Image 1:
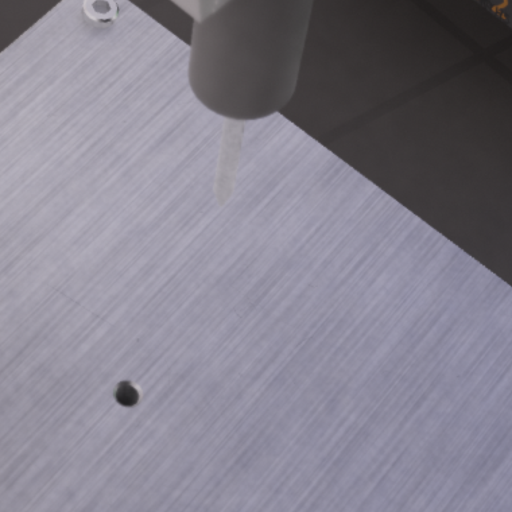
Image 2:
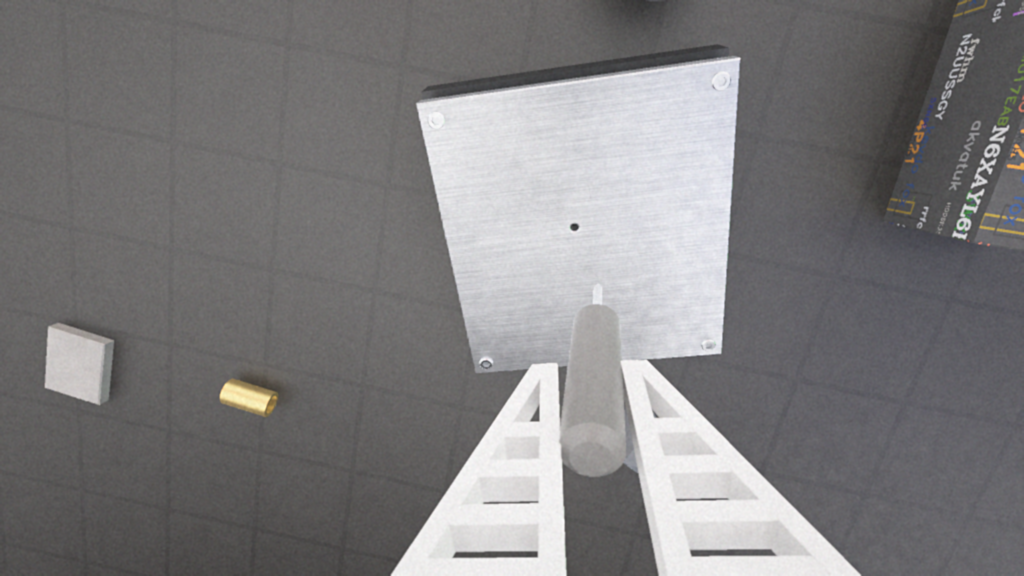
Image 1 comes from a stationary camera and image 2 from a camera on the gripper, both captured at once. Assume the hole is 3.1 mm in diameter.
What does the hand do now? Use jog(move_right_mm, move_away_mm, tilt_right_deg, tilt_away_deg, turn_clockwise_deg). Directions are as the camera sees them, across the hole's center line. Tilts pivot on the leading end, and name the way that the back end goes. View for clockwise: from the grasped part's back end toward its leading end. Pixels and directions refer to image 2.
jog(-4.4, -0.4, 5, 7, 0)
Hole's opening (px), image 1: (128,394)
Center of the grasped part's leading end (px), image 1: (220,206)
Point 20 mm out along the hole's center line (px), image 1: (159,317)
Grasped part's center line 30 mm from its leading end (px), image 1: (248,38)
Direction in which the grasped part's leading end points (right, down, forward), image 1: [-0.07, 0.51, 0.86]
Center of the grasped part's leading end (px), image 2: (598,283)
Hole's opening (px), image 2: (574,228)
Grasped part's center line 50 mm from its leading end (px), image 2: (594,388)
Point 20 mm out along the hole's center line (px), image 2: (577,253)
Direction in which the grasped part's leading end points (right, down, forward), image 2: [0.16, -0.40, 0.90]
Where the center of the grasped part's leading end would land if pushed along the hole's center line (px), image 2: (587,226)
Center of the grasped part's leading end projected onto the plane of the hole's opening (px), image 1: (149,372)

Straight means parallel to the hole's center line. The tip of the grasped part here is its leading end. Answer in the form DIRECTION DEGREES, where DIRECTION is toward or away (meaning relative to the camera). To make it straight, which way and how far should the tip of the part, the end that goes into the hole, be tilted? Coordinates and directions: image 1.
toward 4
